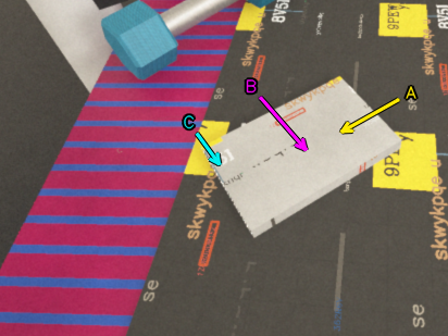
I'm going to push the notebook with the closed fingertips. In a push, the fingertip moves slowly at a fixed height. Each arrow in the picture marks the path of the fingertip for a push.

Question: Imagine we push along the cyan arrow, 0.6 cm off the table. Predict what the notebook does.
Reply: It slides, and turns counterclockwise by about 10° (seen from above).
